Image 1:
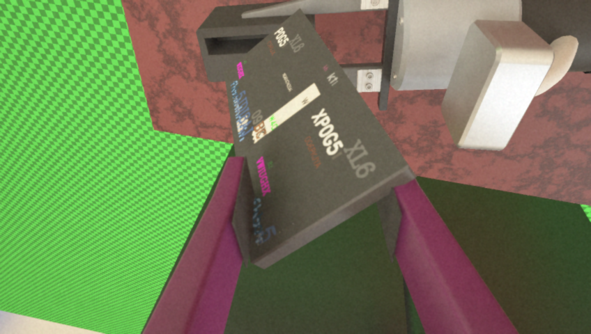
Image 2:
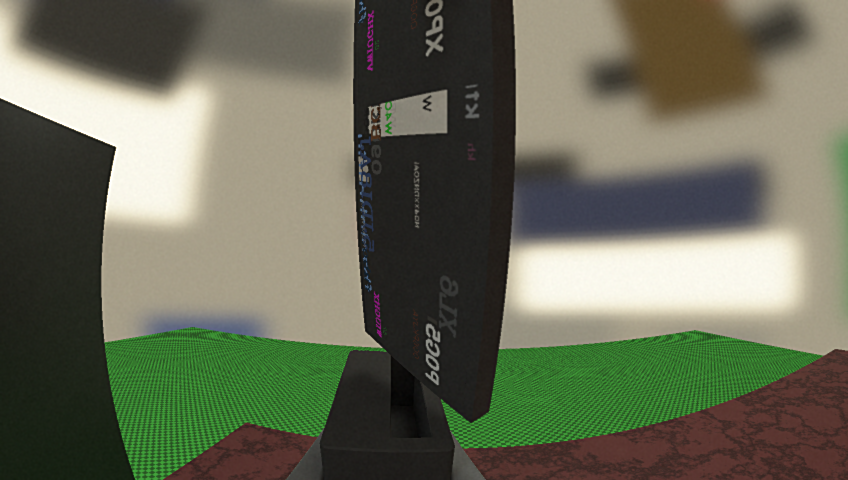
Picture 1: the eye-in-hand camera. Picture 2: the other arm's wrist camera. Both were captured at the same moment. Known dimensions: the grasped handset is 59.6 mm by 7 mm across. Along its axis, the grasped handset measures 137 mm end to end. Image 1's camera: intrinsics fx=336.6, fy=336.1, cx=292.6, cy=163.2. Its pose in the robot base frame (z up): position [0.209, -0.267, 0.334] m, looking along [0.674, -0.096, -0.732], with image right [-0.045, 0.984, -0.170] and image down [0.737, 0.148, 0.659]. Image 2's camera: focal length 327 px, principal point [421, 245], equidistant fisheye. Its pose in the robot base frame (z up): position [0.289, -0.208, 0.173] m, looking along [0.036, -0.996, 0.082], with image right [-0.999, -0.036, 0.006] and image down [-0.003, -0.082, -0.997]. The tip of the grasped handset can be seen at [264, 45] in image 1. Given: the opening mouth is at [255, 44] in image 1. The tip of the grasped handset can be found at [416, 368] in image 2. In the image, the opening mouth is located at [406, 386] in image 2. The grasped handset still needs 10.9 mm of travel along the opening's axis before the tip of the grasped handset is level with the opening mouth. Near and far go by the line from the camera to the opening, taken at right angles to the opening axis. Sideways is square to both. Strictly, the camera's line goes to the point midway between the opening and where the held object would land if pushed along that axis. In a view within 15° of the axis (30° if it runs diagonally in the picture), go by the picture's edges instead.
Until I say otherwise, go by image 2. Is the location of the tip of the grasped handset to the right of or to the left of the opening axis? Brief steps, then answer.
Tip at [416, 368], opening at [406, 386]
Gap along the axis ≈ 10.9 mm
Pushed straight in, it lands at [415, 396]
Its miss has a component of 9.4 px right
Scale that way ≈ 2.84 px/mm
Offset = 9.4 / 2.84 = 3.3 mm
Answer: right
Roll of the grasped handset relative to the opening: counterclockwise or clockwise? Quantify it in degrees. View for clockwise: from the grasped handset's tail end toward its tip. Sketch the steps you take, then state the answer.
Across its tip, its midline runs from [409, 371] to [423, 365]
Matched to the opening, that would run from [408, 368] to [425, 367]
So it's rolled about 32° counterclockwise
Answer: 32 degrees counterclockwise
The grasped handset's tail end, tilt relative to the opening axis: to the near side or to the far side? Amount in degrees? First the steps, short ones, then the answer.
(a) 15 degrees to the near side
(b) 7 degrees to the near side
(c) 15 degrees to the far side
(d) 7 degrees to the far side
If it were straight, the grasped handset would be seen about 66° from end-on
It's seen about 51° from end-on
Its tail end leans 66 - 51 = 15° to the near side, so its tip points to the far side
Answer: a
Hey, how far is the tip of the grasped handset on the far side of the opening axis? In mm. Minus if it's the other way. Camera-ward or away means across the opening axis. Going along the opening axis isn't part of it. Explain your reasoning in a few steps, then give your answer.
Image 2: tip at [416, 368], opening at [406, 386]
Image 1: tip at [264, 45], opening at [255, 44]
Let g be the gap along the axis, d the offset away from image 2's camera, and s the offset to the right in image 2
s ≈ 3.3 mm
In image 2 it looks 6.4 mm out along the axis: 0.89 g + 0.46 d - 0.01 s = 6.4
In image 1 it looks 5.3 mm across the axis (right is positive): -0.91 d - 0.41 s = 5.3
Solving: g = 11.0 mm, d = -7.3 mm
Answer: -7.3
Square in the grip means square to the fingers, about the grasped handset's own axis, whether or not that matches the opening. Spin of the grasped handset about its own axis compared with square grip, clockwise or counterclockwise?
counterclockwise
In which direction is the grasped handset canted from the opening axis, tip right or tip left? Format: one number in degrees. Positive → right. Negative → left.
+3
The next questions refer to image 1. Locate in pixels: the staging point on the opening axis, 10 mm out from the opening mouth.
[252, 49]
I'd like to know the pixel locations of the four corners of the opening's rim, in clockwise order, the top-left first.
[204, 38], [304, 31], [305, 49], [208, 55]
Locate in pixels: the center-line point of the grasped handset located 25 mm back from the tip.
[270, 63]
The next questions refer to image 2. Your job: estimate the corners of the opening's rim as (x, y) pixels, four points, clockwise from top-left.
[390, 354], [415, 355], [431, 436], [391, 436]
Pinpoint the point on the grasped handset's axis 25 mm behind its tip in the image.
[415, 302]
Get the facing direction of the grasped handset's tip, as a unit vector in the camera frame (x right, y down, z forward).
[0.00, 0.95, 0.30]
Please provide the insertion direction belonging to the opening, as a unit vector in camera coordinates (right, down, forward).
[-0.05, 1.00, 0.04]
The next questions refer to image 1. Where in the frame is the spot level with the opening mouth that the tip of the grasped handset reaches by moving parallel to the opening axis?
[266, 39]
